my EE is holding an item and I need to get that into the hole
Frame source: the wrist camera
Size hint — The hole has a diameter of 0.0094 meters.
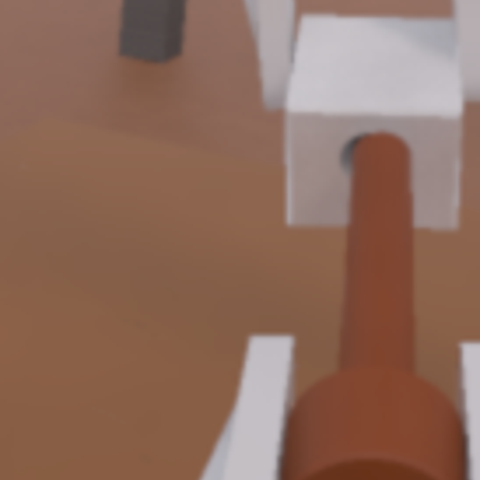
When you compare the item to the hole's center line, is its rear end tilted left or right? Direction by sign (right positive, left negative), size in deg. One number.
-0.1
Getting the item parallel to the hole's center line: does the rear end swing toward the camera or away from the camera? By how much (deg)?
0.5° toward
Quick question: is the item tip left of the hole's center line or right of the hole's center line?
right
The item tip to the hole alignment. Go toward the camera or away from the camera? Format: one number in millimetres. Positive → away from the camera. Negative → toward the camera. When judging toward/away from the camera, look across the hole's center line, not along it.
+3
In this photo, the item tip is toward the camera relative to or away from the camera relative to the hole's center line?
toward
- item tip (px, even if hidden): (382, 154)
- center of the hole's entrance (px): (369, 159)
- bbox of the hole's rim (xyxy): [339, 133, 399, 184]
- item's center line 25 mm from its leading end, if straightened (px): (379, 254)
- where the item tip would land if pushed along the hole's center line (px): (382, 144)
